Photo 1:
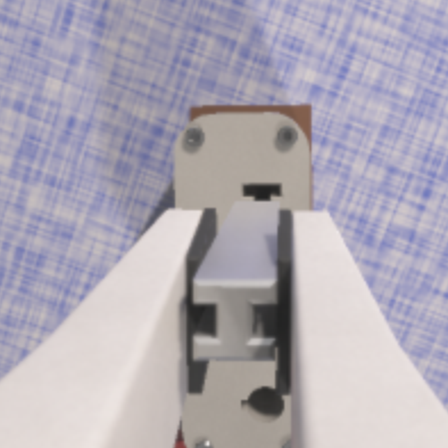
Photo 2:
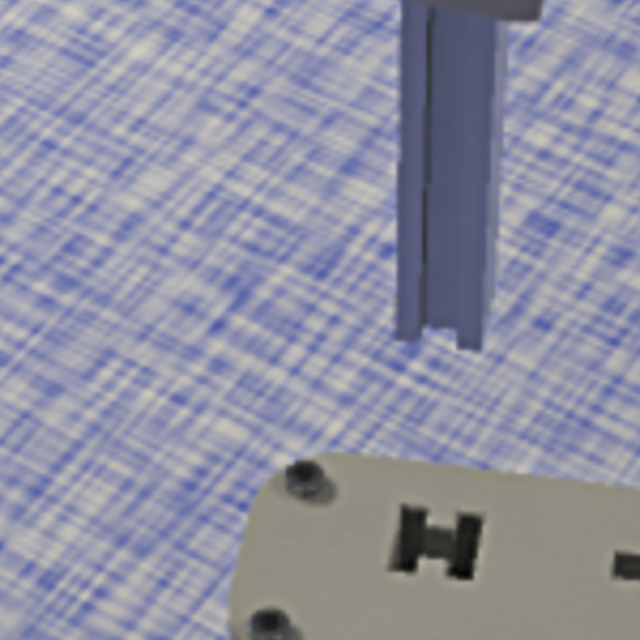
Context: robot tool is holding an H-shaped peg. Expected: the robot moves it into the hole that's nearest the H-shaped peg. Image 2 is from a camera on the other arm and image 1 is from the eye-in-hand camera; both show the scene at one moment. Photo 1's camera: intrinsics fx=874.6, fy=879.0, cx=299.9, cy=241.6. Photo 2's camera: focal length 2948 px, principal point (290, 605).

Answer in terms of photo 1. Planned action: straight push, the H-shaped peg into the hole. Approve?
Yes. It's lined up and straight, so push it straight in.
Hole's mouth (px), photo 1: (262, 203)
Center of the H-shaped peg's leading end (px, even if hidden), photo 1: (257, 222)
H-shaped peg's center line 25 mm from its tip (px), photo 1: (253, 240)
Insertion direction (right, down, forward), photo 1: [-0.02, -0.15, 0.99]
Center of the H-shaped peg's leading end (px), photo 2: (445, 319)
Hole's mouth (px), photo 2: (437, 542)
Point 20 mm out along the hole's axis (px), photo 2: (441, 423)
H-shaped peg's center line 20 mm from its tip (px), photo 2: (450, 177)
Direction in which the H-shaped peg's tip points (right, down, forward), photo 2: [0.02, 0.63, 0.77]
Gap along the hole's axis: 0.036 m
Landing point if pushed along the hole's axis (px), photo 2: (437, 542)
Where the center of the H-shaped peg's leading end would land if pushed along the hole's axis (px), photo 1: (262, 204)
